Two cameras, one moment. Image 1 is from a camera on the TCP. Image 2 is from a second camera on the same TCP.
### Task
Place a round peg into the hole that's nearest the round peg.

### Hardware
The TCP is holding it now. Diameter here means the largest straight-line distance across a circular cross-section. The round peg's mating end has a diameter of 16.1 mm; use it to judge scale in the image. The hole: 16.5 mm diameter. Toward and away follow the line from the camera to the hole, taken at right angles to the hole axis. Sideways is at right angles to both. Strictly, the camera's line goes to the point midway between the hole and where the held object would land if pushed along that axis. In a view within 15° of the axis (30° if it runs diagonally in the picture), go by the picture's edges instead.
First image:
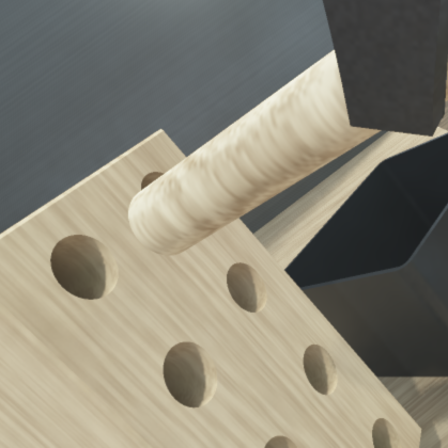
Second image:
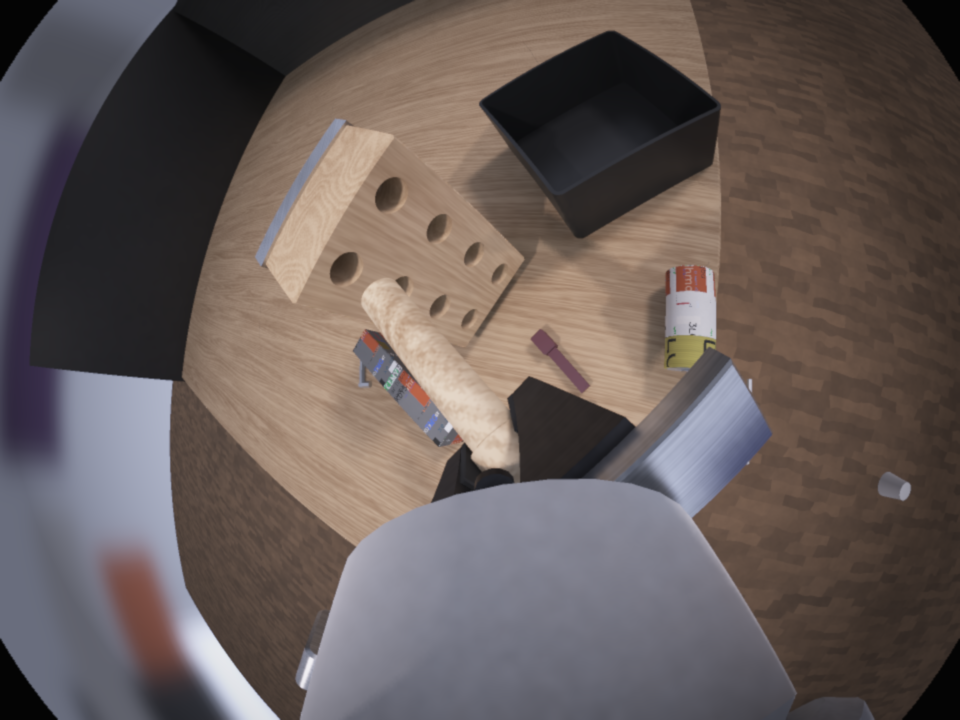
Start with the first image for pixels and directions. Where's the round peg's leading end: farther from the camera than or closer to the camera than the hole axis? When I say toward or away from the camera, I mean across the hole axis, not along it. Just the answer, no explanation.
Farther

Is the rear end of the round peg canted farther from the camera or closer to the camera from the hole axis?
Closer

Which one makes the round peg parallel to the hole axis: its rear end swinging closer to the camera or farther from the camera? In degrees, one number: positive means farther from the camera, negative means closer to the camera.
+8

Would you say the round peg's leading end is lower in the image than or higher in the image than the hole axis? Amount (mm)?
Lower, 1.5 mm
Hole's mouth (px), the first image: (86, 266)
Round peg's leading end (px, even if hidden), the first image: (158, 224)
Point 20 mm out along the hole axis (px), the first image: (142, 227)
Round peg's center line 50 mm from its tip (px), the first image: (317, 117)
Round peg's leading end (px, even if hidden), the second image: (377, 292)
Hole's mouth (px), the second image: (346, 269)
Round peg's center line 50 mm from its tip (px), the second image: (452, 385)
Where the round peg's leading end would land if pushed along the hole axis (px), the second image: (350, 268)
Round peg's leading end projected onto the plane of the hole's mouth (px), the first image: (93, 269)
